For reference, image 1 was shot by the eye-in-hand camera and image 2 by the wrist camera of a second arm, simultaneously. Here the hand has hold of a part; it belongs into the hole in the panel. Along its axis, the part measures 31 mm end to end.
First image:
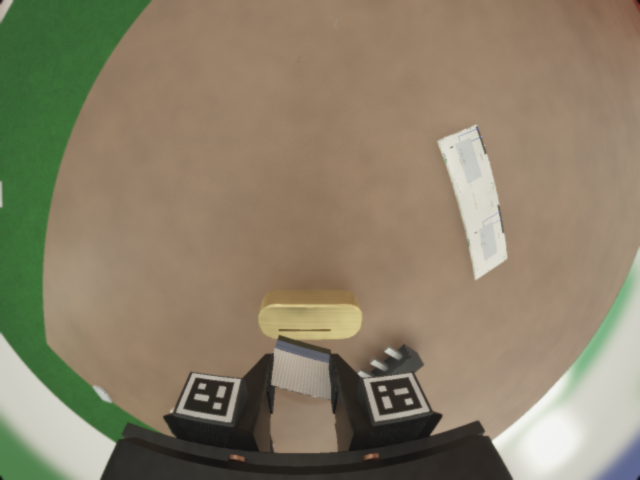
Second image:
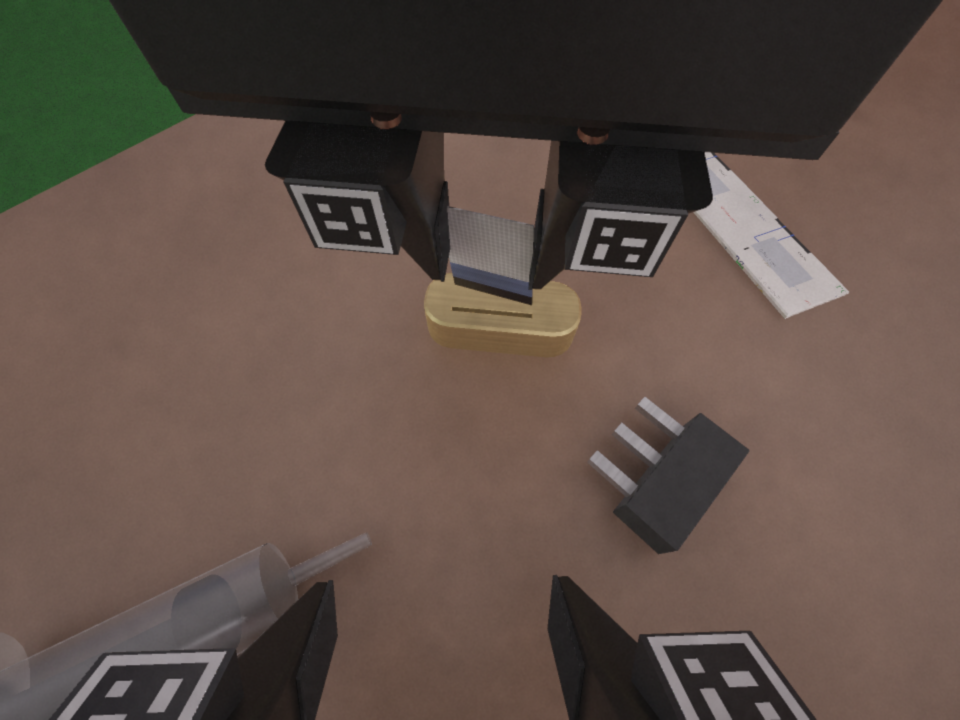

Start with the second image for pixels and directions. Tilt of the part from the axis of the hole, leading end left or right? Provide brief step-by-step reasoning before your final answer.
Leading end at (492, 293)
30 mm back along its center line: (484, 216)
If it were straight, that would be at (496, 220)
The difference has a component of 12.0 px left
At about 4.07 px/mm, that's 12.0 / 4.07 = 2.9 mm
Its tail end leans asin(2.9 / 30) = 6° that way, so its leading end points right
Final answer: right

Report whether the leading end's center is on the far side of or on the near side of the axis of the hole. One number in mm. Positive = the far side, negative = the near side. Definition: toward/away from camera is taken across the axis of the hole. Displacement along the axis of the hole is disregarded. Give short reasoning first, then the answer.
The second image: leading end at (492, 293), hole at (491, 311)
The first image: leading end at (304, 343), hole at (304, 330)
Let g be the gap along the axis, d the offset away from the second image's camera, and s the offset to the right in the second image
s ≈ 0.0 mm
In the second image it looks 5.4 mm out along the axis: 0.56 g + 0.83 d = 5.4
In the first image it looks 5.8 mm out along the axis: 0.62 g - 0.78 d - 0.02 s = 5.8
Solving: g = 9.5 mm, d = 0.1 mm
Final answer: 0.1

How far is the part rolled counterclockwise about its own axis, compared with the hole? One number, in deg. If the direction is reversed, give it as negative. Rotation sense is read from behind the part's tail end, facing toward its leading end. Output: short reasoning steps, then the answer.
Across its leading end, its midline runs from (455, 283) to (531, 304)
Matched to the hole, that would run from (452, 292) to (533, 295)
So it's rolled about 17° clockwise
Final answer: -17

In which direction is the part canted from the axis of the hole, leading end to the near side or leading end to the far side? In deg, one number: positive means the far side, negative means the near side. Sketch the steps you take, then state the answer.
Leading end at (492, 293)
30 mm back along its center line: (484, 216)
If it were straight, that would be at (496, 220)
The difference has a component of 4.1 px to the far side
At about 3.01 px/mm, that's 4.1 / 3.01 = 1.4 mm
Its tail end leans asin(1.4 / 30) = 3° that way, so its leading end points to the near side
Final answer: -3

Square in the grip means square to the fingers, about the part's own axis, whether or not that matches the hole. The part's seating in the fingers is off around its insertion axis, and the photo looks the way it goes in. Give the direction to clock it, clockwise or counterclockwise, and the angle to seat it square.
counterclockwise, 17°

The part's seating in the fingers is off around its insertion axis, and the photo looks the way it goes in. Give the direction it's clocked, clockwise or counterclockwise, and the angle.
clockwise, 17°

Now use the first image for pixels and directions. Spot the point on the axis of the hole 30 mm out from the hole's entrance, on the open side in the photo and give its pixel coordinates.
(305, 375)

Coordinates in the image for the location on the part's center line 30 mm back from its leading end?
(298, 391)

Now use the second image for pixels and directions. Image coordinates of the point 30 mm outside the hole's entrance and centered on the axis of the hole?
(495, 248)

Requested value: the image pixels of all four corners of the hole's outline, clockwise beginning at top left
(452, 306), (532, 313), (531, 317), (451, 310)

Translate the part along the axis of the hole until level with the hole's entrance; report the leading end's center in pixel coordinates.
(491, 311)

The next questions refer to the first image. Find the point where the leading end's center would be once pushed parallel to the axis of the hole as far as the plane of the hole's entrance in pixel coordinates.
(304, 330)
